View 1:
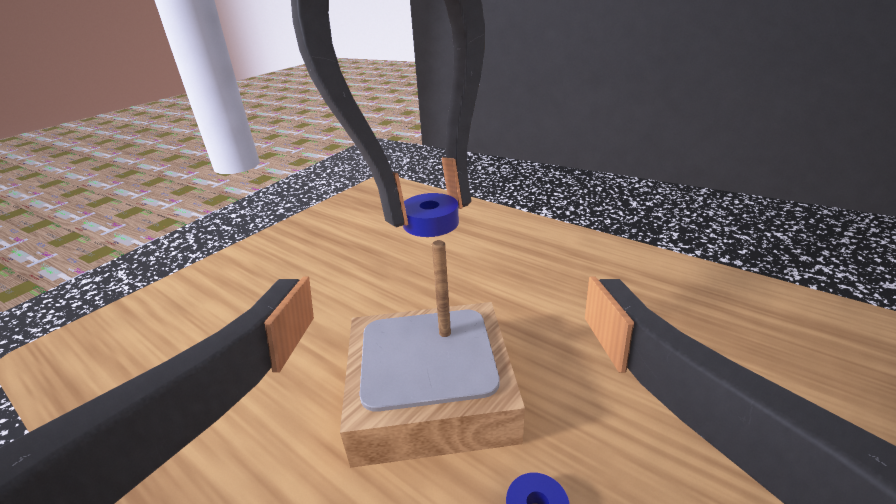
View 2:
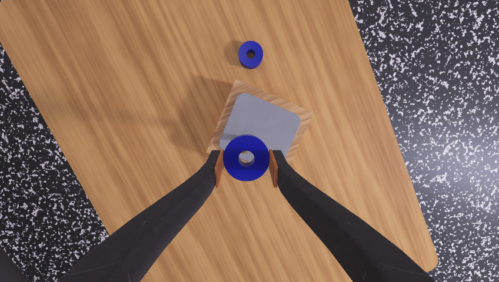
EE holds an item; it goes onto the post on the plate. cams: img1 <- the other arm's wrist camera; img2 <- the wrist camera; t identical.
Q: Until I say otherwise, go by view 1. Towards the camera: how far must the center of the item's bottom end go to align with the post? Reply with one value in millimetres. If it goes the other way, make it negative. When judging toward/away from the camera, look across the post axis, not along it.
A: 1.6
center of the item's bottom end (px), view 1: (430, 223)
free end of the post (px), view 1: (438, 242)
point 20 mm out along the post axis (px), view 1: (435, 207)
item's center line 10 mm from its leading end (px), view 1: (429, 205)
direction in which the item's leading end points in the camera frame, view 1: [0.05, 0.84, 0.54]
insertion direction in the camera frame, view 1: [0.05, 0.84, 0.55]
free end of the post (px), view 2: (243, 148)
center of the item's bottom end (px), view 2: (246, 155)
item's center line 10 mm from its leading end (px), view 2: (246, 158)
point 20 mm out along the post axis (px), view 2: (243, 154)
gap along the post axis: 10.4 mm
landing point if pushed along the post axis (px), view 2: (246, 152)
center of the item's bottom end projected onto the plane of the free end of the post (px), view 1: (432, 241)

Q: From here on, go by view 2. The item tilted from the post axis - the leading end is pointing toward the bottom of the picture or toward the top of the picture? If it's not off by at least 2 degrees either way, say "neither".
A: neither
